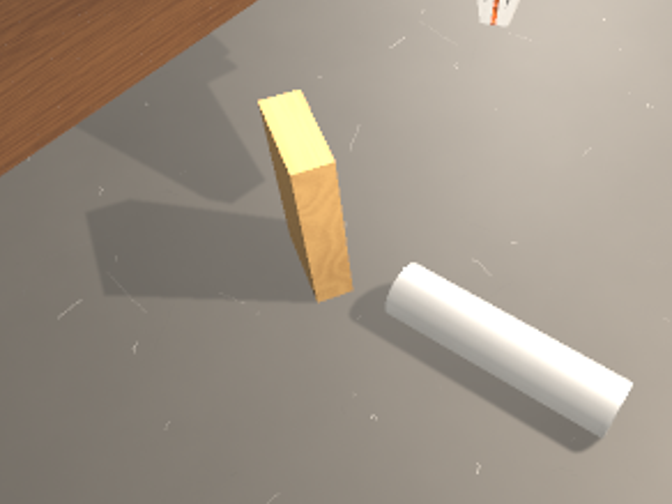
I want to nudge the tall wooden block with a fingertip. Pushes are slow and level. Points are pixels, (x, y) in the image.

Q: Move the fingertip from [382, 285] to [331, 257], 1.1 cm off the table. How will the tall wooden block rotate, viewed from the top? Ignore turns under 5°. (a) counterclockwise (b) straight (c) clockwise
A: c
